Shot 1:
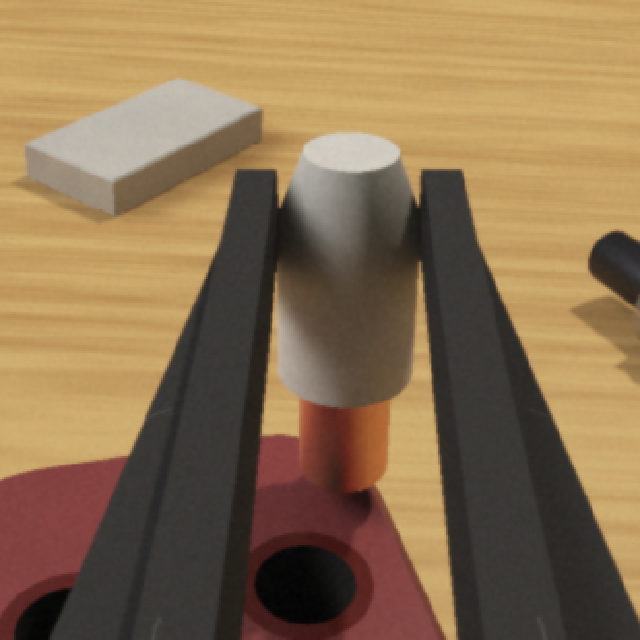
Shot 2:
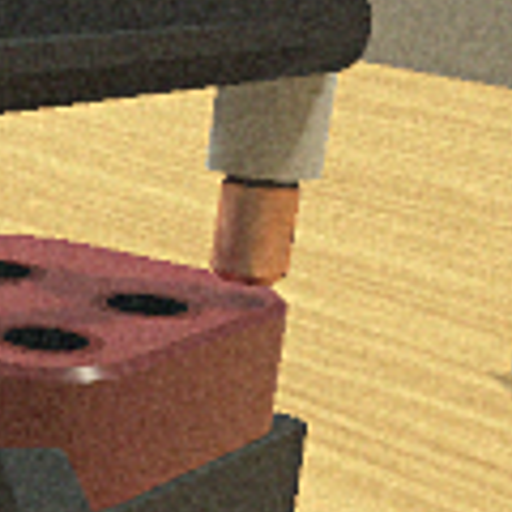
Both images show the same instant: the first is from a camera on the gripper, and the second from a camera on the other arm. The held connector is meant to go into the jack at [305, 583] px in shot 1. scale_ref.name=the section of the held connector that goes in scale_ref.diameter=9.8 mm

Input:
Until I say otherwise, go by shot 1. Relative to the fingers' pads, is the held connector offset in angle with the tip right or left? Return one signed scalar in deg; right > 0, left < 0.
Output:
-1

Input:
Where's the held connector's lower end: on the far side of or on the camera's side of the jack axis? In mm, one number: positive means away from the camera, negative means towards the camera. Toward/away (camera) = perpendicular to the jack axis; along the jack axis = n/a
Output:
+13.6

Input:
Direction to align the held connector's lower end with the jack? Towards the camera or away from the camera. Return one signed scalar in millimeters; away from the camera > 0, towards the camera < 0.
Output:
-13.6

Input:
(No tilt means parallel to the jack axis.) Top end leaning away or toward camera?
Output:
away

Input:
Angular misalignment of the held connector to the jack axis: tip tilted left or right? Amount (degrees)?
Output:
right, 2 deg

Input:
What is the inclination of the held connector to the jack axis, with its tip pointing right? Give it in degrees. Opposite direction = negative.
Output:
+2
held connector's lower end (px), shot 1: (342, 472)
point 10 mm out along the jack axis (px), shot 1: (309, 510)
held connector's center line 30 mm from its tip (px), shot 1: (349, 233)
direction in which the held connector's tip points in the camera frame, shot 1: [-0.02, 0.91, 0.42]
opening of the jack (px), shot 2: (147, 305)
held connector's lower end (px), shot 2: (247, 280)
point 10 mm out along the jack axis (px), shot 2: (156, 228)
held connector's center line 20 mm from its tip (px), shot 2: (269, 124)
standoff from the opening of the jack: 2.7 mm
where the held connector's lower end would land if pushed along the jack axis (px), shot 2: (244, 300)
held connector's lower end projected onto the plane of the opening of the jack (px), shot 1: (341, 491)

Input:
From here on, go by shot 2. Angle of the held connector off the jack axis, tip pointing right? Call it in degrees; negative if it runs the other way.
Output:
-1
